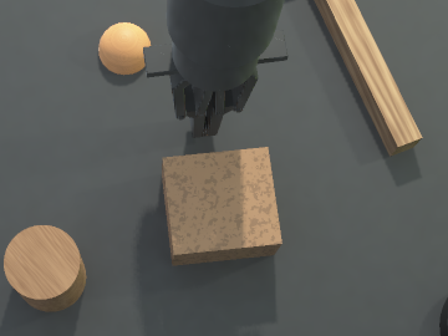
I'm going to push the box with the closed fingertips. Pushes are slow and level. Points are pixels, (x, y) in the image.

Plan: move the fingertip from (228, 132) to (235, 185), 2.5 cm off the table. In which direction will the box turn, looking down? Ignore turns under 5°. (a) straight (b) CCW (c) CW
c
